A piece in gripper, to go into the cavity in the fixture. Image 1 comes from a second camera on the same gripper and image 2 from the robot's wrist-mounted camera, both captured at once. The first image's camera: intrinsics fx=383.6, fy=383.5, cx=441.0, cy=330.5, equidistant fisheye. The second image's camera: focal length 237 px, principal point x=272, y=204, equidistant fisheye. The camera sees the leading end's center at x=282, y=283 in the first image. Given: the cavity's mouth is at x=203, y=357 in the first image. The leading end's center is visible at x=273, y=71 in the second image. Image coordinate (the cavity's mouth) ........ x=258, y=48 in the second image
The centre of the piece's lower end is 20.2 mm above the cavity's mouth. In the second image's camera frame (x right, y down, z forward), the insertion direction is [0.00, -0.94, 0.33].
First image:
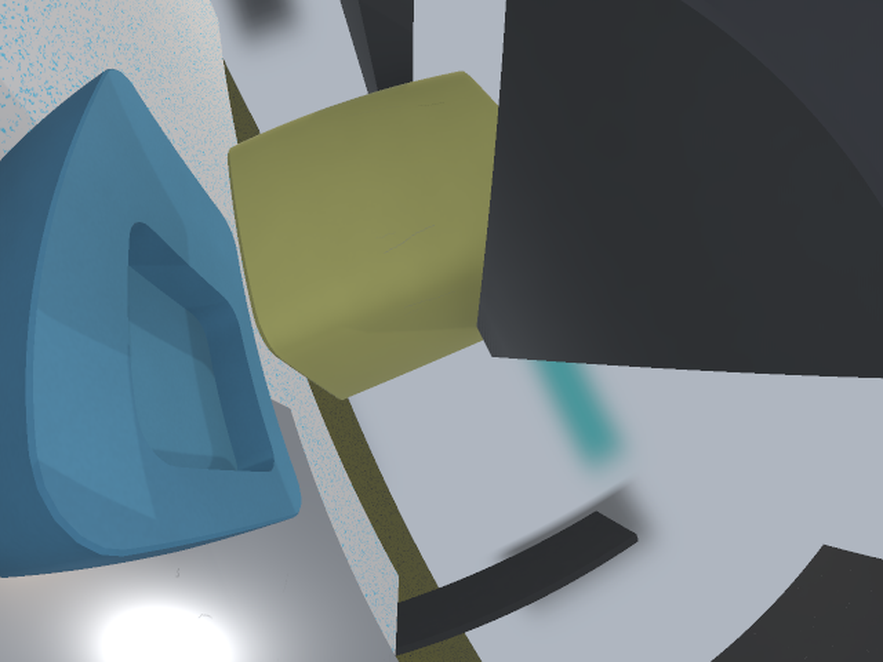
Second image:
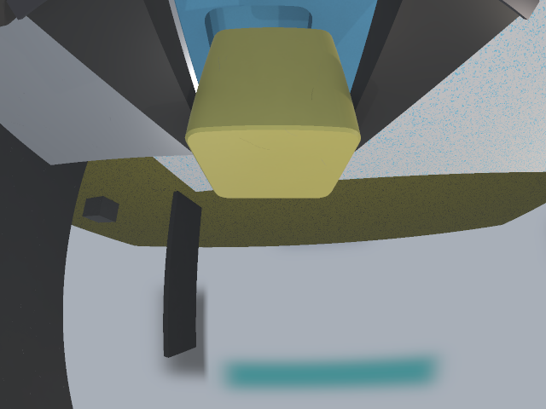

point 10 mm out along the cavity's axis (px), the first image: x=246, y=337
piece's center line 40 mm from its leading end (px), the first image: x=480, y=207
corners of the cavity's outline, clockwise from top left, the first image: x=131, y=208, x=235, y=307, x=280, y=472, x=146, y=463
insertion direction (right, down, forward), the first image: [-0.91, 0.38, -0.14]
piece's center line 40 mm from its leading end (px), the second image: x=272, y=159
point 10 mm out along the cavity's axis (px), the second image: x=257, y=60
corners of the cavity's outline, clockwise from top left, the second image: x=202, y=9, x=314, y=7, x=303, y=84, x=217, y=84
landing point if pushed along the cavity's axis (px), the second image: x=273, y=45
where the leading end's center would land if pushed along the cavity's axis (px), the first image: x=193, y=326

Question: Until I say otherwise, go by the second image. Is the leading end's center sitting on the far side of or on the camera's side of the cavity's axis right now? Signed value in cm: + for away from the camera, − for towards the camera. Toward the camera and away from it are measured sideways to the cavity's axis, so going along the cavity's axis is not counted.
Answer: -0.21

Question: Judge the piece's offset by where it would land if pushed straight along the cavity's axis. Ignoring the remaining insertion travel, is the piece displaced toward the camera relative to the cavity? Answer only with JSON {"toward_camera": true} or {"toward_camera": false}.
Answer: {"toward_camera": true}

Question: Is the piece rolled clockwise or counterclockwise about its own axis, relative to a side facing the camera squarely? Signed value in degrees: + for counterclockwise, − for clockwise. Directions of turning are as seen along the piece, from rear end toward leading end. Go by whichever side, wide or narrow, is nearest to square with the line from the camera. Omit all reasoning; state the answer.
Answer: 0
